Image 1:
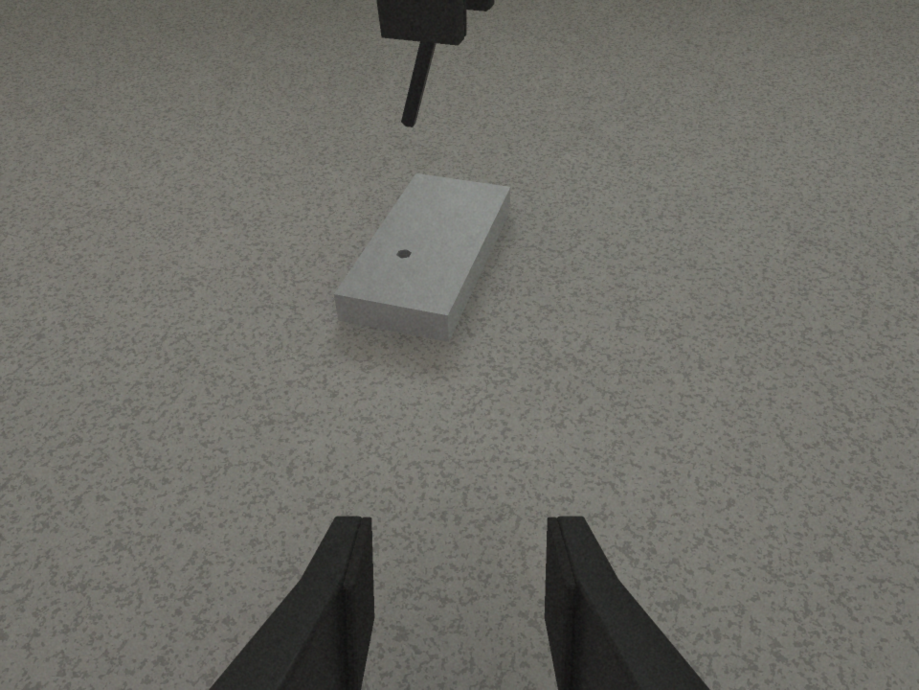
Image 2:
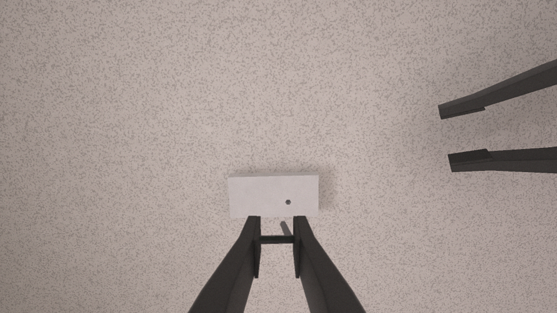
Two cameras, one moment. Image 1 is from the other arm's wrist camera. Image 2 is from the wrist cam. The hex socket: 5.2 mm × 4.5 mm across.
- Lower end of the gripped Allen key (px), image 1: (408, 123)
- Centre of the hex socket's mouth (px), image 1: (403, 253)
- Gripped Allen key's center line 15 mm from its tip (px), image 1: (419, 78)
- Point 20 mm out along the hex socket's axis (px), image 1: (399, 200)
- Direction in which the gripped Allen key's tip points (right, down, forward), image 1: [-0.26, 0.60, 0.76]
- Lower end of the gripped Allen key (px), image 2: (283, 224)
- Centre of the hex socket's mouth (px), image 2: (288, 202)
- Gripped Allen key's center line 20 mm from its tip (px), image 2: (285, 229)
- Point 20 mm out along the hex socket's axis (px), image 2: (289, 212)
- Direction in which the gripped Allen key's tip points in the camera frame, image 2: [-0.05, 0.09, 0.99]
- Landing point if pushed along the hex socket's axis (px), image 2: (281, 199)
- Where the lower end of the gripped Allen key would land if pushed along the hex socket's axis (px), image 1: (416, 246)
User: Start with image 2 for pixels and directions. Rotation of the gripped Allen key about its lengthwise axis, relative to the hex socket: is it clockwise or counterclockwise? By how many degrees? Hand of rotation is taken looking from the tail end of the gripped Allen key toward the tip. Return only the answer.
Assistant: 1 degree clockwise
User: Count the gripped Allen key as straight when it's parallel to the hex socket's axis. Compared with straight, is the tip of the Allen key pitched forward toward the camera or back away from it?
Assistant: The tip is pitched back away from the camera.
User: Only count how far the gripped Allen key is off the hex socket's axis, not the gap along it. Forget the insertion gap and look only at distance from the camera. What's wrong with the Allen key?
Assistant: Too close to the camera.
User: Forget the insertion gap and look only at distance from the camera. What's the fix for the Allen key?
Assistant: Move it away from the camera.
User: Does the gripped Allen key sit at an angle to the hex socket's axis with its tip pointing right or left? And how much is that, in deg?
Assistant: 5 degrees left
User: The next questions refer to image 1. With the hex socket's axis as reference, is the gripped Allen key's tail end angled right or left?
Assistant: Right
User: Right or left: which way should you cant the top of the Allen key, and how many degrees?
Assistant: Left, 15 degrees
